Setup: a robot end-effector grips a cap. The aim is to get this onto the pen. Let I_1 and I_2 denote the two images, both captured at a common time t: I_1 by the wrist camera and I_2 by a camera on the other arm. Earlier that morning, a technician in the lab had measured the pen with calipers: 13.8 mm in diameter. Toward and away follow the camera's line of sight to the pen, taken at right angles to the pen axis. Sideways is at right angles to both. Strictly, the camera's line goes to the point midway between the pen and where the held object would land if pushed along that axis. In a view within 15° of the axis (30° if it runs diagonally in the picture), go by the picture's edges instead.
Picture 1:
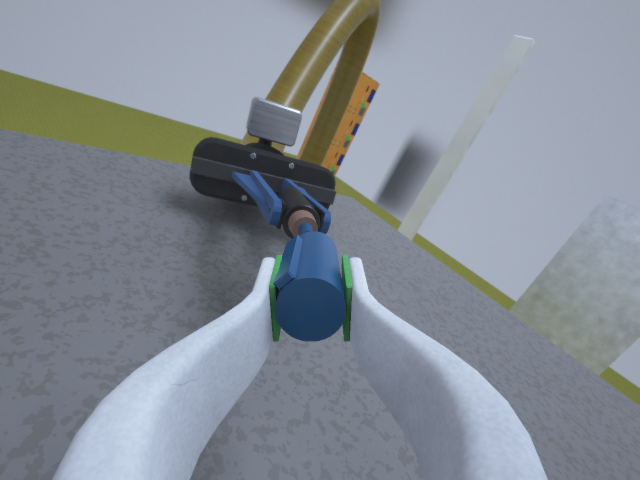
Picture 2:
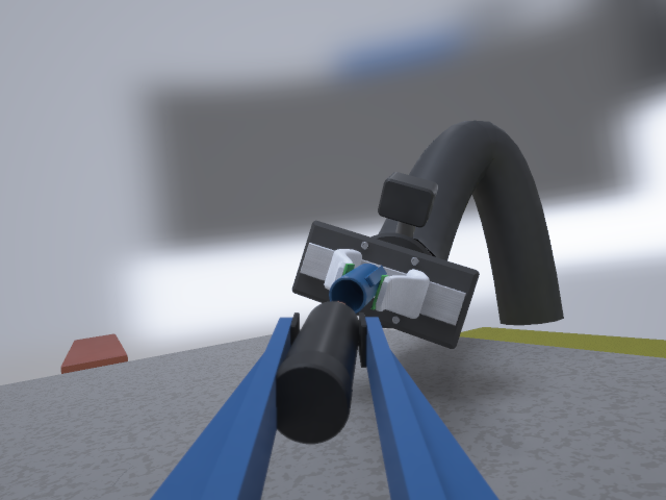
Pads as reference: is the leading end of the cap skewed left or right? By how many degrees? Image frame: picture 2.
0 degrees
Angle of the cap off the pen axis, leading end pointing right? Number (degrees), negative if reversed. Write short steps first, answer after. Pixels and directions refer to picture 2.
Leading end at (347, 296)
30 mm back along its center line: (362, 283)
If it were straight, that would be at (351, 282)
The difference has a component of 10.9 px right
At about 1.97 px/mm, that's 10.9 / 1.97 = 5.5 mm
Its back end leans asin(5.5 / 30) = 11° that way, so its leading end points left
Answer: -11
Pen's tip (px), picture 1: (307, 234)
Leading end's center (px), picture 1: (313, 253)
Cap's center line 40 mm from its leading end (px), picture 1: (310, 303)
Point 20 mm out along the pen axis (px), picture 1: (315, 249)
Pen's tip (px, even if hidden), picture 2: (338, 311)
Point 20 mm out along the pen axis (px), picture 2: (342, 299)
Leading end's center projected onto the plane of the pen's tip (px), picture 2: (342, 311)
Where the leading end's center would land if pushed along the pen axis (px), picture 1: (304, 234)
